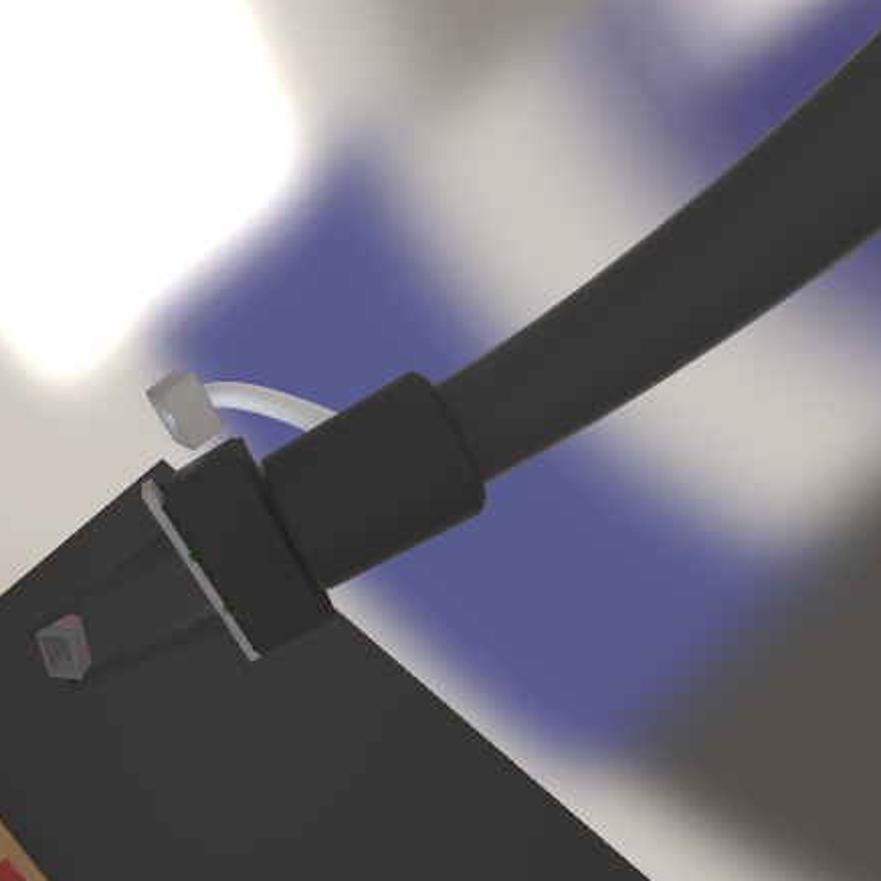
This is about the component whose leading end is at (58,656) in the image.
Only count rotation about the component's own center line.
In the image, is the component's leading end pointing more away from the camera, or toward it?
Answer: toward
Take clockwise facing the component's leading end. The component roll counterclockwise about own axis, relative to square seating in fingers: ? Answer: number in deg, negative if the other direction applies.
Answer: -25
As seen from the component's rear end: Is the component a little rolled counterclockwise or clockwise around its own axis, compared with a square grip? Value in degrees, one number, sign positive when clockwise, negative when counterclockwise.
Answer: -25
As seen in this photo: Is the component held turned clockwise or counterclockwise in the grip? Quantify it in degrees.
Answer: 25° clockwise
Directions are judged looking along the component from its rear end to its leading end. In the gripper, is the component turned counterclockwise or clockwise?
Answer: counterclockwise
